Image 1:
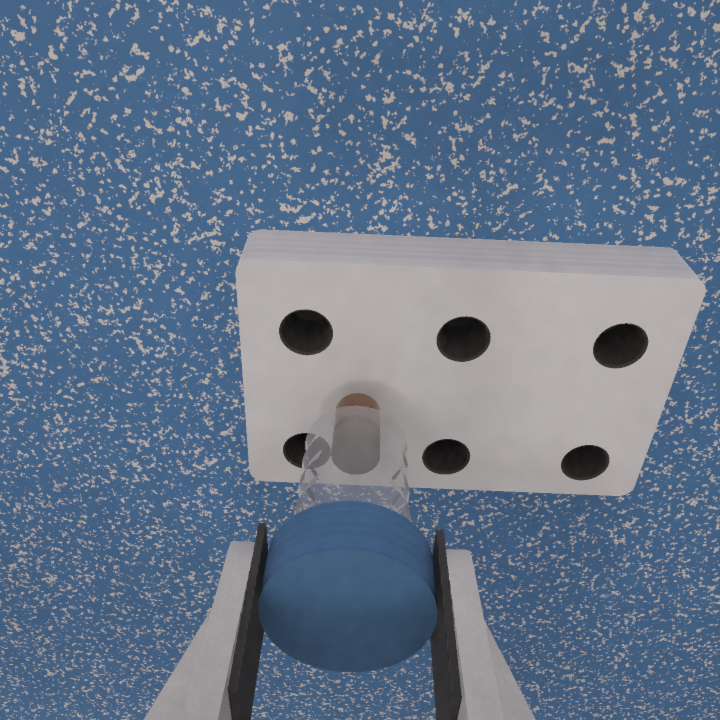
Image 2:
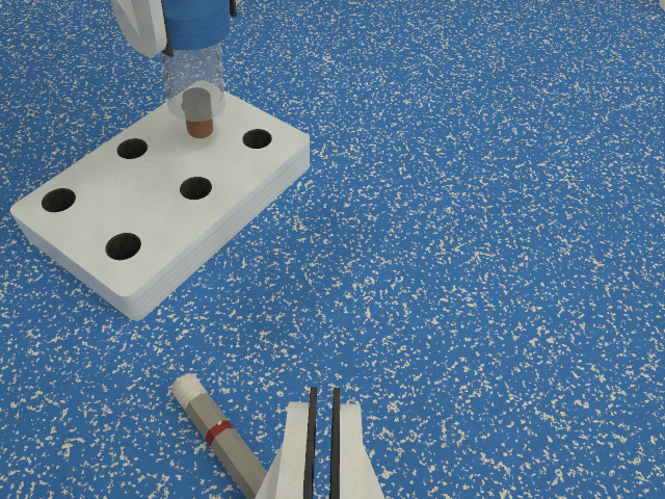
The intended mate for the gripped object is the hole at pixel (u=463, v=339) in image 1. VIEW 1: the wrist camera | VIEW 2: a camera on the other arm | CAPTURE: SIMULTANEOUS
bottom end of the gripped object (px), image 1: (357, 410)
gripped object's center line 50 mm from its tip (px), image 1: (351, 546)
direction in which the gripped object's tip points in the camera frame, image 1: [0.03, -0.50, 0.87]
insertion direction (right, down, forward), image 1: [0.02, -0.56, 0.83]
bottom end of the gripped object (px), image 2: (200, 129)
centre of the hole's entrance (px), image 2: (195, 188)
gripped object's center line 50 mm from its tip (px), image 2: (188, 35)
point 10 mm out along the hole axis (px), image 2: (191, 171)
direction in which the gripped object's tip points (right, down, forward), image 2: [-0.10, 0.58, 0.81]
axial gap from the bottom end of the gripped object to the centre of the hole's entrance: 0.003 m
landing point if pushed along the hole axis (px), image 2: (201, 135)
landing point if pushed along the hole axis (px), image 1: (358, 403)
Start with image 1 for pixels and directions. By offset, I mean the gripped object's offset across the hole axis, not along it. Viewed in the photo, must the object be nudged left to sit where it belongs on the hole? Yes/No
No
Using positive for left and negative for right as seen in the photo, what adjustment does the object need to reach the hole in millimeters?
-29 mm
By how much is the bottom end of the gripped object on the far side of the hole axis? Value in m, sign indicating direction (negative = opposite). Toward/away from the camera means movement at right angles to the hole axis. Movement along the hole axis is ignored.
0.018
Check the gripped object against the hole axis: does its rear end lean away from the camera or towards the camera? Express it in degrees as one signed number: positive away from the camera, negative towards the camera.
-4.4
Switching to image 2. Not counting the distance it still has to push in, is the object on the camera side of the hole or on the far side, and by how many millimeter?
On the far side, 34 mm.
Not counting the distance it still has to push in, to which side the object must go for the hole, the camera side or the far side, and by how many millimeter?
To the camera side, 34 mm.
